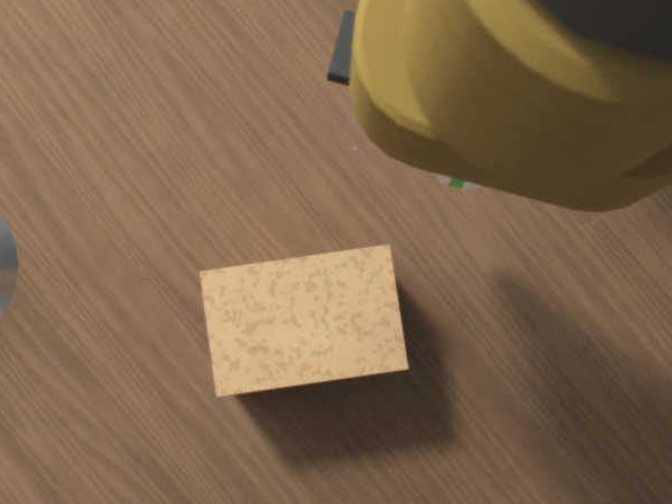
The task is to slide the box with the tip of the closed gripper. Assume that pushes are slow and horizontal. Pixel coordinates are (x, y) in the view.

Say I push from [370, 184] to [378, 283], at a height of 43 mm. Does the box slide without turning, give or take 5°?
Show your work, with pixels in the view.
In the view, it goes mostly down.
The center of mass is at [305, 323].
The push's line passes right of the center of mass.
Pushing down, right of the center of mass, turns it clockwise.
Answer: No.
